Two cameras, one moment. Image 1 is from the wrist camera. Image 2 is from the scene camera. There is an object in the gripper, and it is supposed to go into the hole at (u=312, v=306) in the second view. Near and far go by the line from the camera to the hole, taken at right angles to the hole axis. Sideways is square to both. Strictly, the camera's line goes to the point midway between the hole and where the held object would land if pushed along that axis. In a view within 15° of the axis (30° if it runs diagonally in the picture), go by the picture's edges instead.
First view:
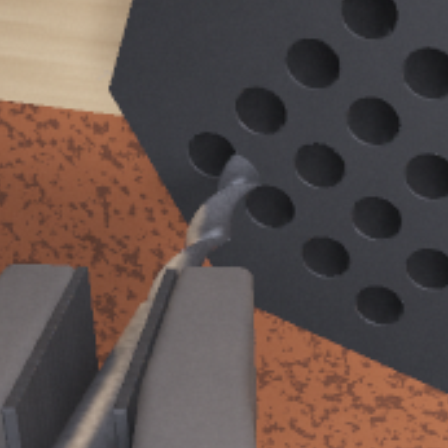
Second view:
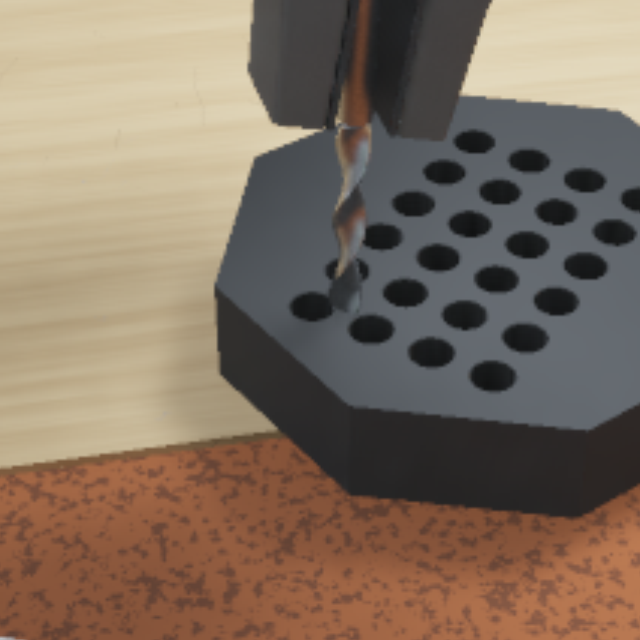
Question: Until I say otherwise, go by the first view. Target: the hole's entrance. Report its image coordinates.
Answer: (212, 155)
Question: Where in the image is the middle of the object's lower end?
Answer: (246, 169)
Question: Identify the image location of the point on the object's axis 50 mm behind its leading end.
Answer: (117, 392)
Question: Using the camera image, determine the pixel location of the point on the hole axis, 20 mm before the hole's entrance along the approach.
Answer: (158, 231)
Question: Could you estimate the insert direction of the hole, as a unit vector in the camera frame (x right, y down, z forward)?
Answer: [0.20, -0.51, 0.84]
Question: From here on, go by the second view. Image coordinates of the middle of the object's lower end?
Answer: (344, 306)
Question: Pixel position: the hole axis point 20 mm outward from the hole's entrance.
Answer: (310, 211)
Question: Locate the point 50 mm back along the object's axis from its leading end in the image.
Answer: (359, 44)
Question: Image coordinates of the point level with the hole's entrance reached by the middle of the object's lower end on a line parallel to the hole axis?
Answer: (344, 307)
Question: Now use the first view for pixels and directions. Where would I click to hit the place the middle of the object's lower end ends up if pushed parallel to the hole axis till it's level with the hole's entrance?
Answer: (246, 168)
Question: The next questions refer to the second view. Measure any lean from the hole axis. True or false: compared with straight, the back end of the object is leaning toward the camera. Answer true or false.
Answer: false
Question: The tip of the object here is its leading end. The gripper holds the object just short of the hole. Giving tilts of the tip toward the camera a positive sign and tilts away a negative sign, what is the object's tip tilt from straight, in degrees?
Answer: +3°
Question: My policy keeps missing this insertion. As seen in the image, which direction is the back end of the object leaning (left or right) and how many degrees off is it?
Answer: Right, 3 degrees
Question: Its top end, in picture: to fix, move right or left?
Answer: left
